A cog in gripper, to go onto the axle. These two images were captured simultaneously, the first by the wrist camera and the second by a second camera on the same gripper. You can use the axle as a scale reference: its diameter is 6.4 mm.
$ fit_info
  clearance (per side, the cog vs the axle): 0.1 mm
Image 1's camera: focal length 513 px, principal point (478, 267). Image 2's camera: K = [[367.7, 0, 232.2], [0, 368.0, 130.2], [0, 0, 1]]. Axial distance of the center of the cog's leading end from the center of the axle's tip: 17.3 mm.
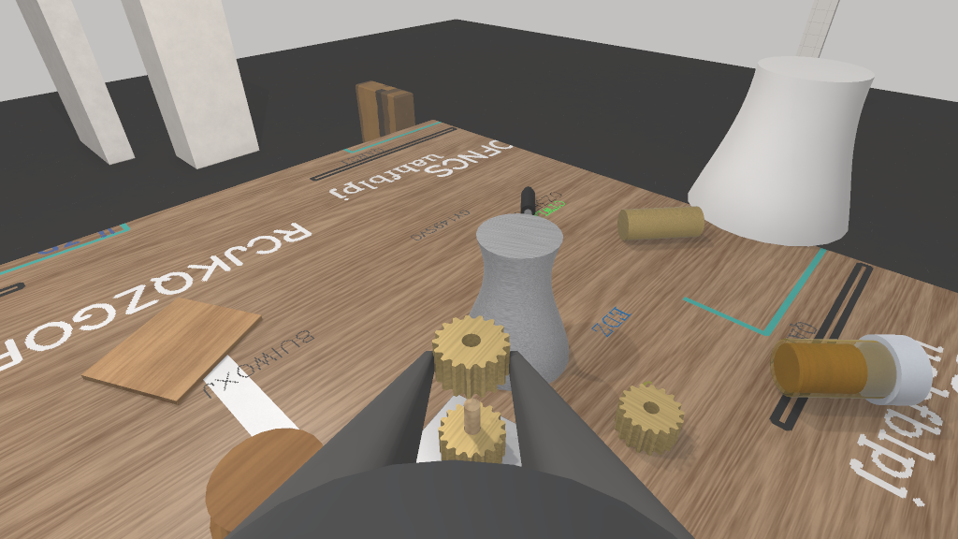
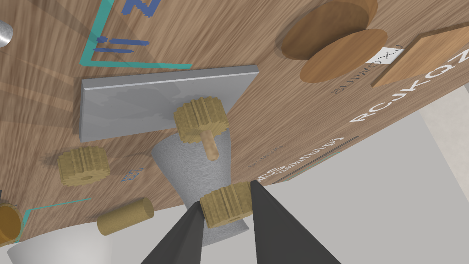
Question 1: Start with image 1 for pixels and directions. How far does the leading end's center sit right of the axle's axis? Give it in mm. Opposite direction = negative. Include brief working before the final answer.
Leading end at (471, 369), axle at (472, 401)
Gap along the axis ≈ 17.3 mm
Pushed straight on, it lands at (472, 401)
Its miss has a component of 0.0 px left
Scale that way ≈ 2.62 px/mm
Offset = 0.0 / 2.62 = 0.0 mm
=> 0.0
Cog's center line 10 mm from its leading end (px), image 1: (471, 349)
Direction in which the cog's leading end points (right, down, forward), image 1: [0.00, 0.82, 0.57]
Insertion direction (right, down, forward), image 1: [0.00, 0.82, 0.57]
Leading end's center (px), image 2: (225, 191)
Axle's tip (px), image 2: (214, 159)
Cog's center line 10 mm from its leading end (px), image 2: (231, 210)
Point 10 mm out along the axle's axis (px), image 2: (220, 177)
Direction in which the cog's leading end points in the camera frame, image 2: [-0.32, -0.89, 0.31]
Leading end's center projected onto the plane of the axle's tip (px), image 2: (214, 159)
